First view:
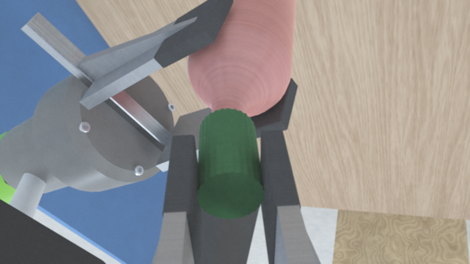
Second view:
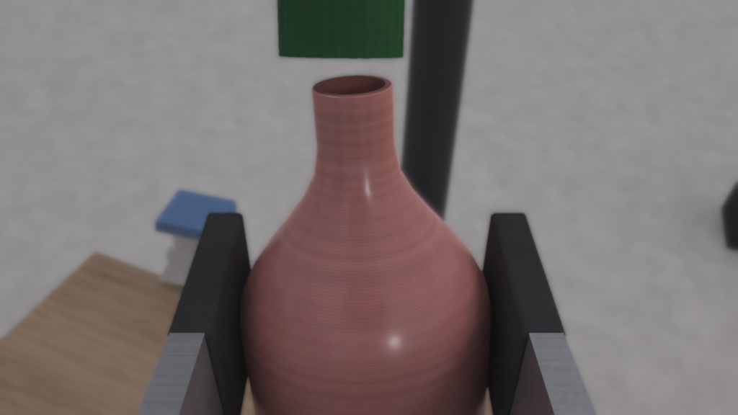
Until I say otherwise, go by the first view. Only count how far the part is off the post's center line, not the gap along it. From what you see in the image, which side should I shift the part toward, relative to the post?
The left

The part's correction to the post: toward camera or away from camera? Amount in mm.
Away from camera, 3 mm.

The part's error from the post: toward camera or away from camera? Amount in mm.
Toward camera, 3 mm.

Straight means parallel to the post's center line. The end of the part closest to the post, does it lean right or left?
It leans left.

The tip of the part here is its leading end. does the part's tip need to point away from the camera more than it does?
no
